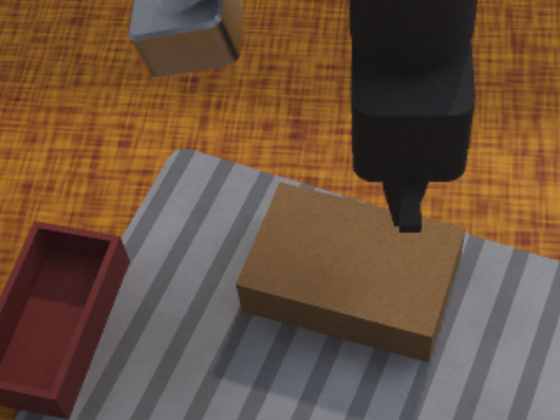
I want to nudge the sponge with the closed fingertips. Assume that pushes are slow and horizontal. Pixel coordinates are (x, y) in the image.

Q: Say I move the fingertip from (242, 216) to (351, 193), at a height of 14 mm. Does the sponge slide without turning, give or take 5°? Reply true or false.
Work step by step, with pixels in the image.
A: In the image, it goes mostly right.
The center of mass is at (352, 270).
The push's line passes above the center of mass.
Pushing right, above the center of mass, turns it clockwise.
Answer: false
